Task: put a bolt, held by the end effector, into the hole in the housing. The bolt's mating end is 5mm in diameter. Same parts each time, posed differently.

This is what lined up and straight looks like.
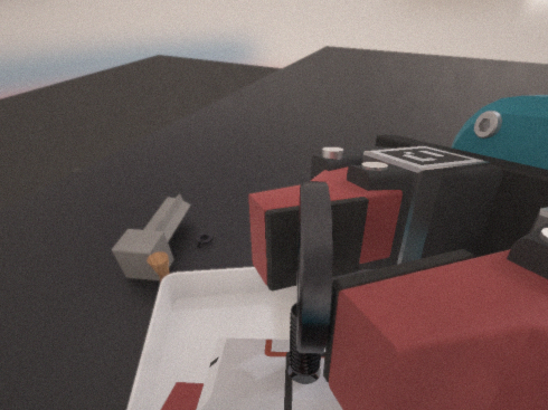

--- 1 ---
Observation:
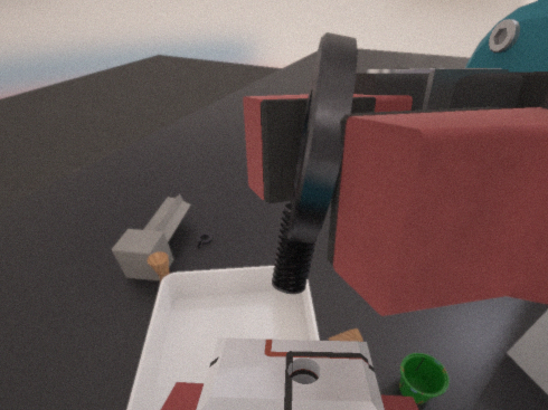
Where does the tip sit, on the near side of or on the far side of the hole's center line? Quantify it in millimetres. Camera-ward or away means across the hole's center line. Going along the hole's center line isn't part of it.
Far side, 1.5 mm

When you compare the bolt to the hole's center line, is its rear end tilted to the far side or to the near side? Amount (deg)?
Far side, 6°

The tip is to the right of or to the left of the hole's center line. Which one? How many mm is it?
Left, 2.8 mm

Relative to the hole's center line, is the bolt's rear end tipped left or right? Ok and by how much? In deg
Right, 9°
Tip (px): x=288, y=285
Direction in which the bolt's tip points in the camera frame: [-0.16, 0.89, 0.44]
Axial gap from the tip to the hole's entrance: 15.4 mm

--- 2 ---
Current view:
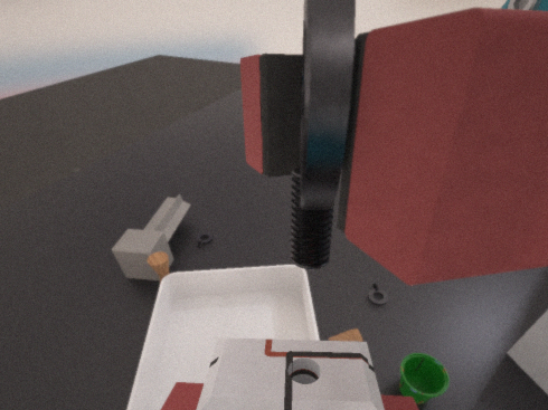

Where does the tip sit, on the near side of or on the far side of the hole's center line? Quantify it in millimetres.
0.0 mm

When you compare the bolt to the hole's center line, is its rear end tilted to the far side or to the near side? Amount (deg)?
0°

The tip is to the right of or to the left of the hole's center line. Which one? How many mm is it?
Left, 0.1 mm

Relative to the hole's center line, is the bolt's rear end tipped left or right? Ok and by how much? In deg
0°
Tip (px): x=310, y=260
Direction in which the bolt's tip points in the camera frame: [0.00, 0.86, 0.52]
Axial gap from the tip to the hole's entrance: 20.5 mm

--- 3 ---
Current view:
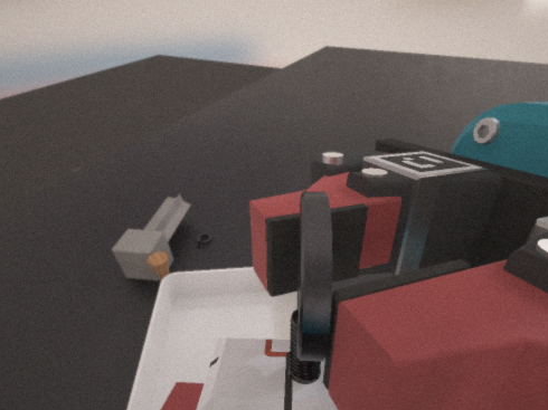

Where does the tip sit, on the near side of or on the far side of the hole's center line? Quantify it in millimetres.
0.0 mm

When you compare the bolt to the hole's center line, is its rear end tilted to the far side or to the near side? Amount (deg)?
0°

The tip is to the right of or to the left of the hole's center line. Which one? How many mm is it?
0.0 mm

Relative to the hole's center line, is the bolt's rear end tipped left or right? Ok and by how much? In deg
0°
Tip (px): x=304, y=369
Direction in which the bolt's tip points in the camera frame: [-0.01, 0.85, 0.53]
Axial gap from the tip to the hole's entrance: 0.2 mm
